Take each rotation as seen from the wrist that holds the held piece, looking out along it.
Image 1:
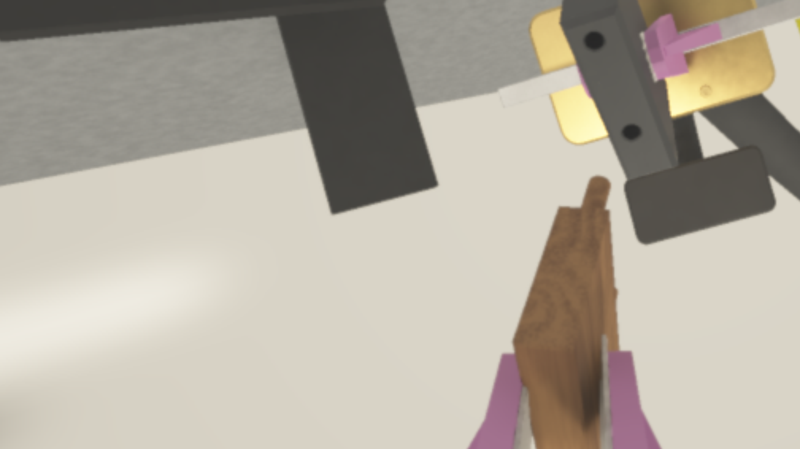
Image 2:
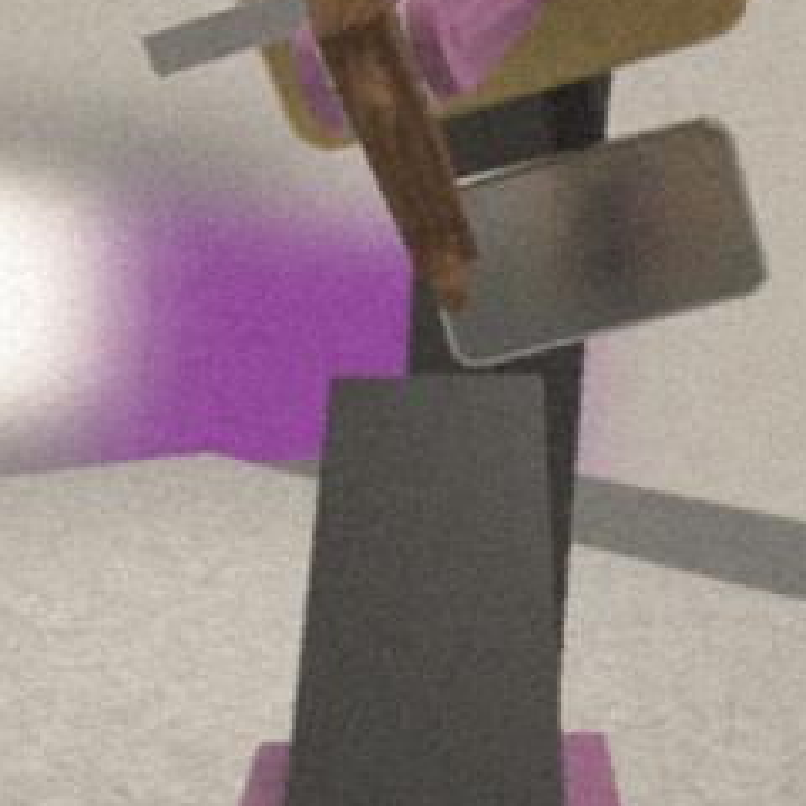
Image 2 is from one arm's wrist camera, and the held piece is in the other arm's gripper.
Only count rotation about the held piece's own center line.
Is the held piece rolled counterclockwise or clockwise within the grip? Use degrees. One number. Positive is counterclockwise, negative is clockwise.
+5
